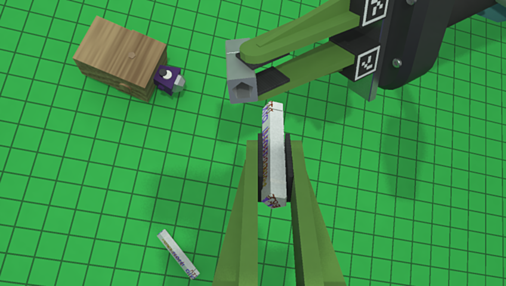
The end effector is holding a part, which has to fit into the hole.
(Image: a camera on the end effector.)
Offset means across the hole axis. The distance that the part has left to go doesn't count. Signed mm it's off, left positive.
-11.6 mm

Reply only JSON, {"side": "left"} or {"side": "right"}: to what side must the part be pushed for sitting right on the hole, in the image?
{"side": "left"}

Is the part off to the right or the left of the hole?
It's off to the right.

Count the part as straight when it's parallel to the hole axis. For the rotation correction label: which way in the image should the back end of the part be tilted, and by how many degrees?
Right, 6°

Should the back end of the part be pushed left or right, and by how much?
Right, 6°

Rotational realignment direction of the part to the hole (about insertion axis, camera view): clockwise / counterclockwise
clockwise

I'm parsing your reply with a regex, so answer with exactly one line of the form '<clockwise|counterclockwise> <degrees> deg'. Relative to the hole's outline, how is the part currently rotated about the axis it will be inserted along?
counterclockwise 17 deg

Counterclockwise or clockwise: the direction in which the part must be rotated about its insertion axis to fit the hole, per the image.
clockwise

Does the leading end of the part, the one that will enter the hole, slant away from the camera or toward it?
toward

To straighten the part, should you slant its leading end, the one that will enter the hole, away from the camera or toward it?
away

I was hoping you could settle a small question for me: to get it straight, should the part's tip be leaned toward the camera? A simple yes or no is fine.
No
